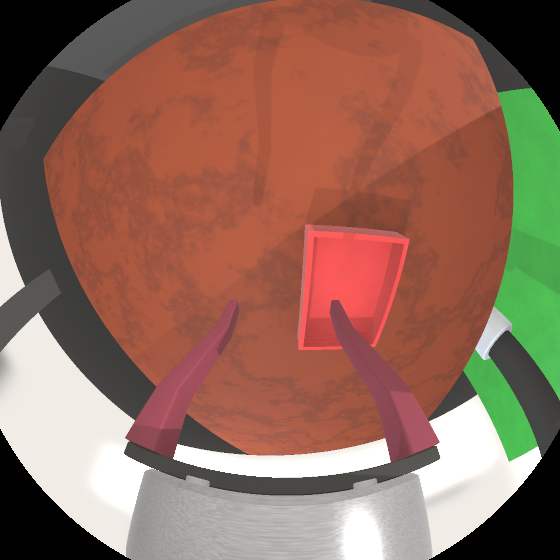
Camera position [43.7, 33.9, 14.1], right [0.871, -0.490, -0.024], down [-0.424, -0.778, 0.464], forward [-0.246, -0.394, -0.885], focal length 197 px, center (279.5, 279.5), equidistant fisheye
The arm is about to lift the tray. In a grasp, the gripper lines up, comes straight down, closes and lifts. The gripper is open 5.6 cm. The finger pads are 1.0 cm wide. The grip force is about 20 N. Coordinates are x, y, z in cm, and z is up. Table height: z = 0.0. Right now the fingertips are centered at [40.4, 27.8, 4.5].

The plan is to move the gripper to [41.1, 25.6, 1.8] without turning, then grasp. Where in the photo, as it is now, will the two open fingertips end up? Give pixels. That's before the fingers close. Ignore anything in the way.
[270, 303] and [342, 303]

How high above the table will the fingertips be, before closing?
1.8 cm

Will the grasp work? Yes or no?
Yes

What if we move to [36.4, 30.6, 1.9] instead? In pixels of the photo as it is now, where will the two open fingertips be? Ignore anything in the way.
[185, 279] and [256, 280]

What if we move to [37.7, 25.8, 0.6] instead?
[237, 308] and [302, 309]

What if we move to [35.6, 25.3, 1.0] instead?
[221, 324] and [283, 326]

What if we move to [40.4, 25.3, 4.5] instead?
[260, 333] and [343, 332]

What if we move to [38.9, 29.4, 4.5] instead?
[206, 296] and [297, 297]

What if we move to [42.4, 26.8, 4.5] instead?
[275, 305] and [364, 304]

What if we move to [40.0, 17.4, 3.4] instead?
[304, 379] and [359, 375]
